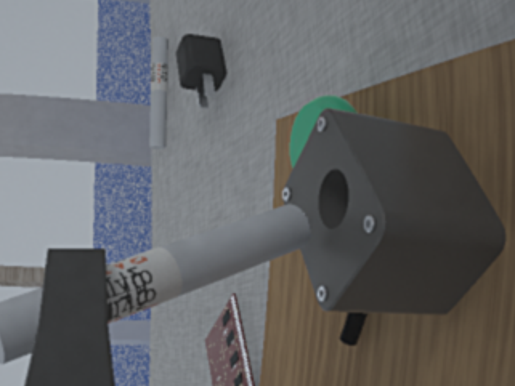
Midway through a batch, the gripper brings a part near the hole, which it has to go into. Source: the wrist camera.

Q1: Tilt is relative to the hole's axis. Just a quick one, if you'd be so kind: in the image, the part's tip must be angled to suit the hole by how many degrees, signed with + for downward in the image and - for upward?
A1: +17°
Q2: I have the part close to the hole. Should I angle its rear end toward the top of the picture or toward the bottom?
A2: Top
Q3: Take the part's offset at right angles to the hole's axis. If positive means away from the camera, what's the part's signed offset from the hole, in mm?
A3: +11 mm
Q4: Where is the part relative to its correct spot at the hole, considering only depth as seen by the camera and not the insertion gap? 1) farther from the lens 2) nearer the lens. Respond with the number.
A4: 1
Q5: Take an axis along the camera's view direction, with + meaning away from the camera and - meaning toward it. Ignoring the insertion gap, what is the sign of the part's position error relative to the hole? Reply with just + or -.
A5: +
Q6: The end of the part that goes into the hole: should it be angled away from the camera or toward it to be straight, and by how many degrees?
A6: Toward the camera, 19°
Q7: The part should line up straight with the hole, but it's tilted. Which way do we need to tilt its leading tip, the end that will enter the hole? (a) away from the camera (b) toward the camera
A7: b
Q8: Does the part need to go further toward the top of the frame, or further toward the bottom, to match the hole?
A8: Further toward the top
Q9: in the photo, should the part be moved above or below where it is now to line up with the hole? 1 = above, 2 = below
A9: 1
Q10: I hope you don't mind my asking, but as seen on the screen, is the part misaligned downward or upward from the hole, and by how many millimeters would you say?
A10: Downward, 9 mm
